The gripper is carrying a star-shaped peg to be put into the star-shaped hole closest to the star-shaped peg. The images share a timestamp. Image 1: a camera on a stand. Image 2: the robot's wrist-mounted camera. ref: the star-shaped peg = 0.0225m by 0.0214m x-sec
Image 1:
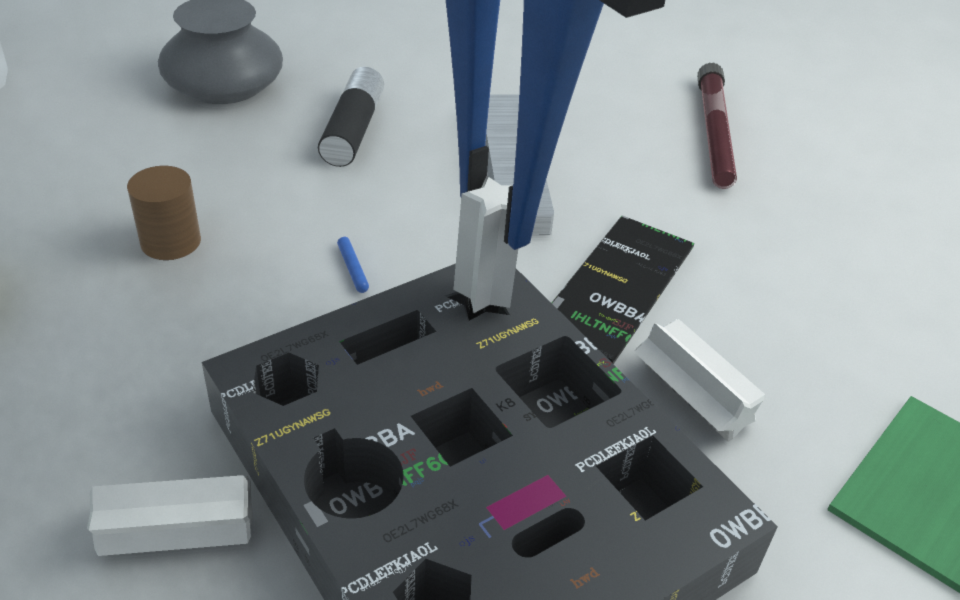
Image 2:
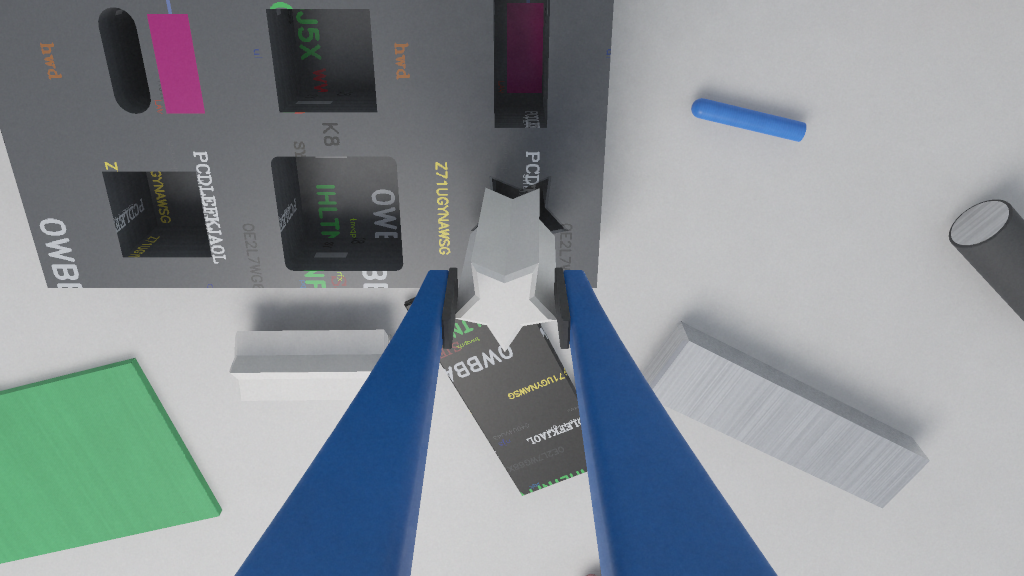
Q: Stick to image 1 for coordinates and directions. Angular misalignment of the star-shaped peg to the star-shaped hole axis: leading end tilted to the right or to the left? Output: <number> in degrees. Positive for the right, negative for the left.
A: -1
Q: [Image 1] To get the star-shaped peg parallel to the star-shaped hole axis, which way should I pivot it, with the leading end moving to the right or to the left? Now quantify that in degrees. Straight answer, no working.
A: right, 1°
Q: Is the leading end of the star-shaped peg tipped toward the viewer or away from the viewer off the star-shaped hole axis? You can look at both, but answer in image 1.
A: away
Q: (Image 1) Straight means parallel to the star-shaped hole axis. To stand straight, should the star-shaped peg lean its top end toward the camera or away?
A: away
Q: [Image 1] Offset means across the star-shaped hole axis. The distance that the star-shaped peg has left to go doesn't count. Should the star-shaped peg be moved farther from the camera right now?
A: Yes
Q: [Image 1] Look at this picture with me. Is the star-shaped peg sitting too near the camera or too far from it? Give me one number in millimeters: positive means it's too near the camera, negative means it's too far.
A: +1.5 mm
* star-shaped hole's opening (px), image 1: [480, 298]
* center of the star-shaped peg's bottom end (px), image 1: [484, 294]
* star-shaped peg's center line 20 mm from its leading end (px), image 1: [489, 255]
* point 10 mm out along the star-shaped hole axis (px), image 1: [482, 278]
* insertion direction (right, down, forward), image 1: [-0.05, 0.73, 0.68]
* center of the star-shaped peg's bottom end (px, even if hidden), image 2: [512, 221]
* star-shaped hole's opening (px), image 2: [519, 215]
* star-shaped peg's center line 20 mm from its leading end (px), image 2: [509, 251]
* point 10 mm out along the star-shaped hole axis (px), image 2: [520, 229]
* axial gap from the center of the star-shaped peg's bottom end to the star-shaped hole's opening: 3.4 mm
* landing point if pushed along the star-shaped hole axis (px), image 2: [512, 216]
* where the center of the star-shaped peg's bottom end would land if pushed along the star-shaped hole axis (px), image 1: [484, 301]
